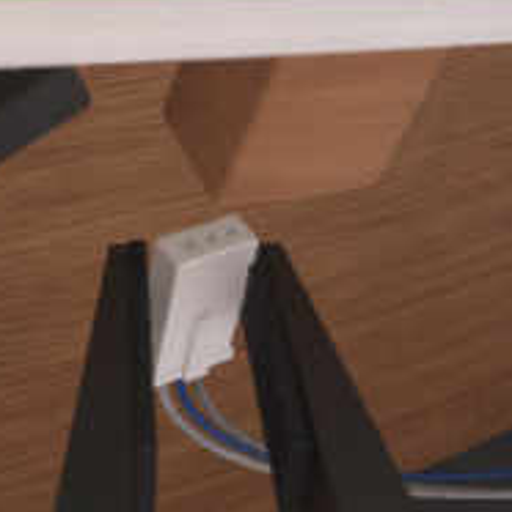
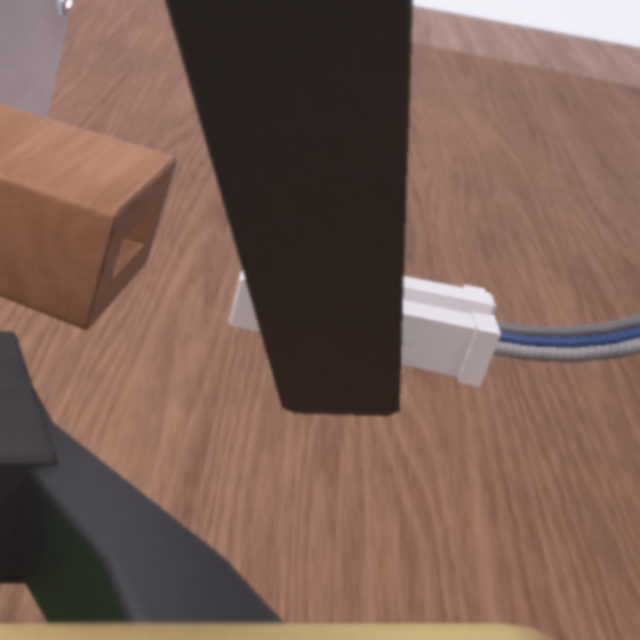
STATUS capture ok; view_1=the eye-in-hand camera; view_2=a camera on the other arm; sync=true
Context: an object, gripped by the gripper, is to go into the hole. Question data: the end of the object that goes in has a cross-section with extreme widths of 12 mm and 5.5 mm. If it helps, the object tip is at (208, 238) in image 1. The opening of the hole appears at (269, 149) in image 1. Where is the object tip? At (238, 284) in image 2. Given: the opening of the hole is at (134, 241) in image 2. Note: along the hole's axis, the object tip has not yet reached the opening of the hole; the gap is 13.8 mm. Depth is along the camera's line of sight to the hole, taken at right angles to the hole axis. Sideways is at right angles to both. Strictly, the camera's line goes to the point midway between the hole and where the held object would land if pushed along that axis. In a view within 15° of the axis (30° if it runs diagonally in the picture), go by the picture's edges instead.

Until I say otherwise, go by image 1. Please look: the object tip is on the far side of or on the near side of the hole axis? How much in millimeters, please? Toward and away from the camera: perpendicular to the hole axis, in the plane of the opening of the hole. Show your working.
Image 1: tip at (208, 238), hole at (269, 149)
Image 2: tip at (238, 284), hole at (134, 241)
Let g be the gap along the axis, d the offset away from image 1's camera, and s the offset to the right in image 1
s ≈ -2.1 mm
In image 1 it looks 13.3 mm out along the axis: 0.79 g - 0.61 d - 0.01 s = 13.3
In image 2 it looks 12.7 mm out along the axis: 0.98 g + 0.18 d + 0.07 s = 12.7
Solving: g = 13.8 mm, d = -3.9 mm
Answer: Near side, 3.9 mm

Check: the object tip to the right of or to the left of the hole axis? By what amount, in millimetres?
Left, 2.1 mm

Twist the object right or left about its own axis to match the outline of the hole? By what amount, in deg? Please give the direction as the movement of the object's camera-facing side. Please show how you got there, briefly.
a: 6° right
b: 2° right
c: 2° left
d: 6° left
Across its tip, its midline runs from (166, 252) to (247, 225)
Matched to the hole, that would run from (164, 248) to (250, 228)
So it's rolled about 6° right
Answer: d

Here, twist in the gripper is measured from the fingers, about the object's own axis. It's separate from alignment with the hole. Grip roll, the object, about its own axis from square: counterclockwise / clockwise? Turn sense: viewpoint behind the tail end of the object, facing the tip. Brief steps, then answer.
Across its tip, its midline runs from (166, 252) to (247, 225)
Square in the fingers, that would run from (160, 235) to (255, 240)
So it's rolled about 28° clockwise
Answer: Clockwise

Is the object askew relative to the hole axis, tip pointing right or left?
Left

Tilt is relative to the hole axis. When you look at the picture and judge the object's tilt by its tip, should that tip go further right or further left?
The tip should go further right.
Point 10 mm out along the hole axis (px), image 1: (242, 206)
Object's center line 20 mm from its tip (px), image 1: (185, 337)
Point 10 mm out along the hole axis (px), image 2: (212, 269)
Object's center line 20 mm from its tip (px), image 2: (431, 325)
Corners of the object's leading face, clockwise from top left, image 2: (248, 246), (238, 288), (227, 324), (239, 279)
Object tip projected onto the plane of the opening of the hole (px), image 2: (125, 244)
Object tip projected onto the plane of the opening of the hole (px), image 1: (244, 160)

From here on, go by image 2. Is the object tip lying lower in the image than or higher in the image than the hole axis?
Lower

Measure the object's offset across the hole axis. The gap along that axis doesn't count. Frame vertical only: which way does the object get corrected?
Toward the top
